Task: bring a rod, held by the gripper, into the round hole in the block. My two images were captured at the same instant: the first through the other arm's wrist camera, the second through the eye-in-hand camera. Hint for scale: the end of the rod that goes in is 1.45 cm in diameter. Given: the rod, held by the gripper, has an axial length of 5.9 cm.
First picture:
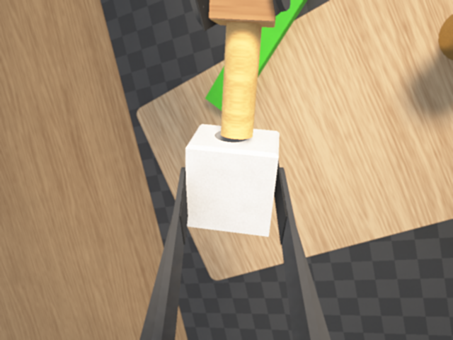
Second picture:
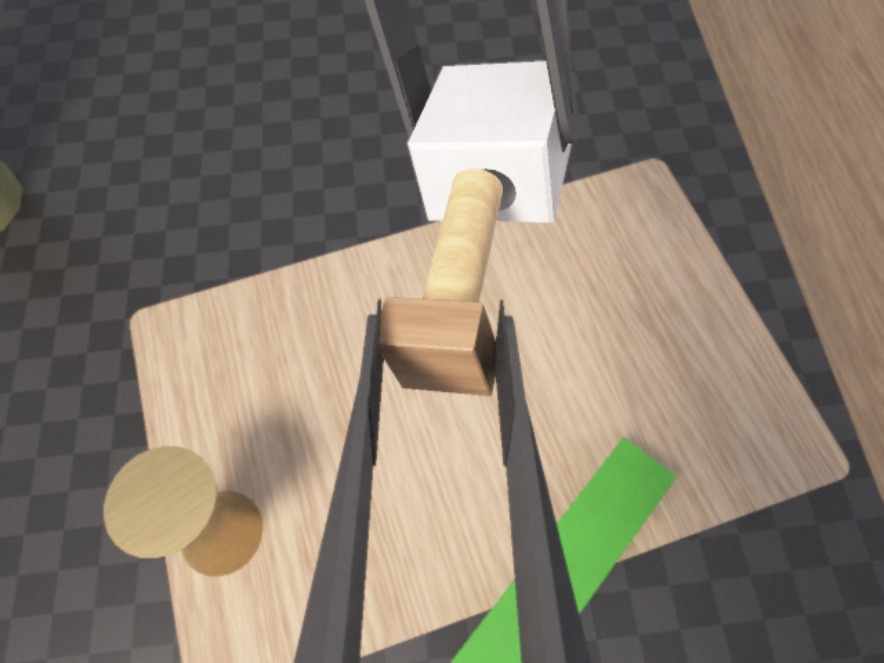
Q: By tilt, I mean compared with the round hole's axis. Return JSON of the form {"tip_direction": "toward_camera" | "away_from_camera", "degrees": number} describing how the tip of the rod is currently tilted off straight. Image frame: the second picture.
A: {"tip_direction": "toward_camera", "degrees": 9}
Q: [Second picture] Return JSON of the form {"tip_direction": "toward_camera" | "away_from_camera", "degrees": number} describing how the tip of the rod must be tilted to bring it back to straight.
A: {"tip_direction": "away_from_camera", "degrees": 9}
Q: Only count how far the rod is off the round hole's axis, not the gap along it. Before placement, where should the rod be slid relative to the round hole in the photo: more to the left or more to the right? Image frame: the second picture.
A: It should be slid more to the right.
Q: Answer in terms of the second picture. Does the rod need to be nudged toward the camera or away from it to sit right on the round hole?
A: Away from it
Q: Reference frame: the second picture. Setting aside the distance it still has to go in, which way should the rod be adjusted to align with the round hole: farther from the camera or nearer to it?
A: Farther
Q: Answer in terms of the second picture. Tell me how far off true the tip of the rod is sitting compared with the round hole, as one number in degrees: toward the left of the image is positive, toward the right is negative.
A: 4°
